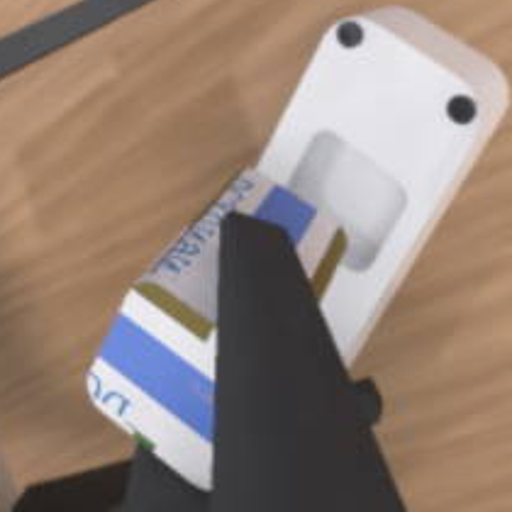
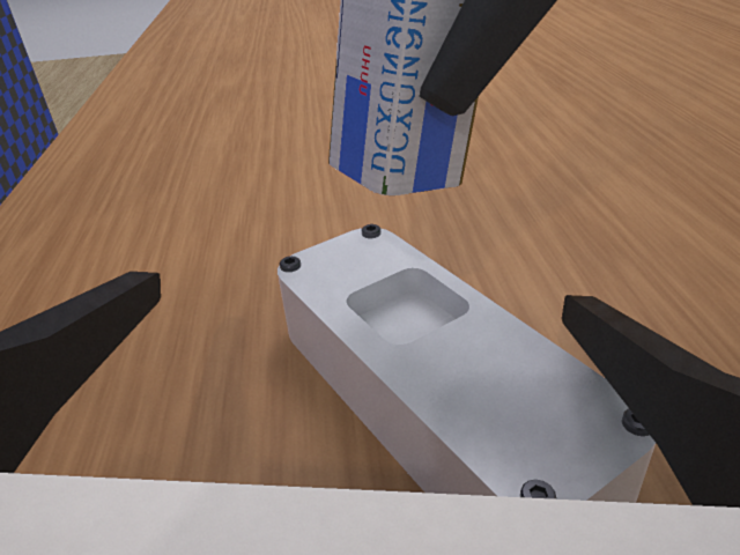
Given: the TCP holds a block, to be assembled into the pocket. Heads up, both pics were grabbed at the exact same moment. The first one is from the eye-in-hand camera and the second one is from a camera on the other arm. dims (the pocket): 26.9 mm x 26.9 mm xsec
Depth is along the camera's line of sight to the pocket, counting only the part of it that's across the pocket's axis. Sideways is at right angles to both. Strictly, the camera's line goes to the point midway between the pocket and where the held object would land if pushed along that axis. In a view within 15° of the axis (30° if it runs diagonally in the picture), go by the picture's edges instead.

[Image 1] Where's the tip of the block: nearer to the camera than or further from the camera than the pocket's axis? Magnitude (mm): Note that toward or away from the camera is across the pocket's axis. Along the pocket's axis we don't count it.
nearer, 3.2 mm
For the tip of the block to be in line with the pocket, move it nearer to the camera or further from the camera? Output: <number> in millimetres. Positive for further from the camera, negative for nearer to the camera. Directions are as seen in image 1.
3.2
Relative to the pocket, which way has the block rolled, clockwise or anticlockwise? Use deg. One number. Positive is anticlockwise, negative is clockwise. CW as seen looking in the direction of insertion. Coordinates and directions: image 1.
0
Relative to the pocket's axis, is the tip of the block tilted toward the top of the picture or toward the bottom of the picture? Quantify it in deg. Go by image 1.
up, 11°
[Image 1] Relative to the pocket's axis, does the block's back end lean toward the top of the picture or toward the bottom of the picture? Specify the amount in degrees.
down, 11°
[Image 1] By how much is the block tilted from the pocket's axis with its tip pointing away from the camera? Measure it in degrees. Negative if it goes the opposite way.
4
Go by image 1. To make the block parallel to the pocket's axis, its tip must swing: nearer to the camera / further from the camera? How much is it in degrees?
nearer, 4°
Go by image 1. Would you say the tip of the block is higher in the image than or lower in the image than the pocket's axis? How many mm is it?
higher, 1.1 mm
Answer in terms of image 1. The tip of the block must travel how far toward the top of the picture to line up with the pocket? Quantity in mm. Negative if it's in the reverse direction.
-1.1
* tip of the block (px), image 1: (269, 246)
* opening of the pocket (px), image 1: (340, 200)
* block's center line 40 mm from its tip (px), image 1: (185, 373)
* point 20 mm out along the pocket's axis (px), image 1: (302, 229)
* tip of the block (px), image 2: (394, 172)
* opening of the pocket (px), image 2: (406, 303)
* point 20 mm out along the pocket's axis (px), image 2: (404, 241)
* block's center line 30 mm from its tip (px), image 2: (412, 40)
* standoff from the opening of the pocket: 37.6 mm
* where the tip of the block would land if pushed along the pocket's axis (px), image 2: (399, 297)
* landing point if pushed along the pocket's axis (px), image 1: (347, 189)
